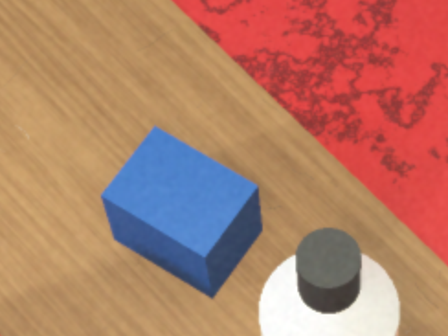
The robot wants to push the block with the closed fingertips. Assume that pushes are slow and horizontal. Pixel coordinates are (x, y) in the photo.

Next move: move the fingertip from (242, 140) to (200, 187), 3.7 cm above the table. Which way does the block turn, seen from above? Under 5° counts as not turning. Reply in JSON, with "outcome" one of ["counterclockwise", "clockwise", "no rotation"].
{"outcome": "no rotation"}
